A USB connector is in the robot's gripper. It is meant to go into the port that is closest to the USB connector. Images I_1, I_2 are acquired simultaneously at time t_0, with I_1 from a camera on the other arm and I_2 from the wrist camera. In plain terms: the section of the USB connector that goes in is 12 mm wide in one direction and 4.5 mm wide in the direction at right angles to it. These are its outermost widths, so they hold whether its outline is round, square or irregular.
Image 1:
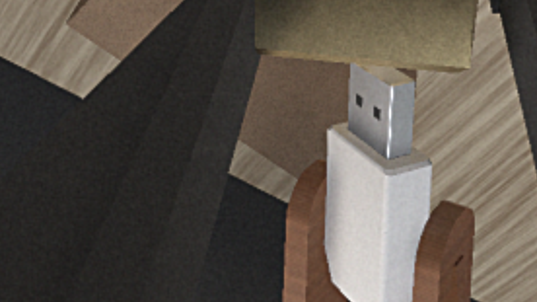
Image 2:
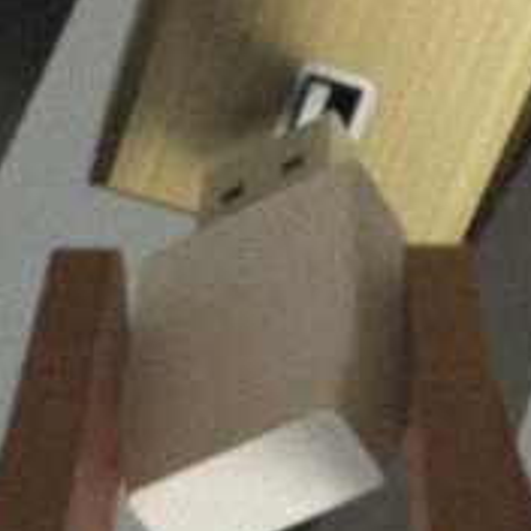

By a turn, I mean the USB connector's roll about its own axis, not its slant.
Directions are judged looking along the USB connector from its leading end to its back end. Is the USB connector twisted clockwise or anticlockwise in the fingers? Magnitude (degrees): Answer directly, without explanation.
Clockwise, 29.4°
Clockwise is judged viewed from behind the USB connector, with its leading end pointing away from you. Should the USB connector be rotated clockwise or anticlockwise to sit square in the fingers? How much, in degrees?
Clockwise, 29.4°
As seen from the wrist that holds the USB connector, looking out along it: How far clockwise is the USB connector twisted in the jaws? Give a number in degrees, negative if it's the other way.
-29.4
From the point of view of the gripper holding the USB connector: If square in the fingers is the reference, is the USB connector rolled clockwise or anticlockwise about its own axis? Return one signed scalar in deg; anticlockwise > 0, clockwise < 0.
29.4
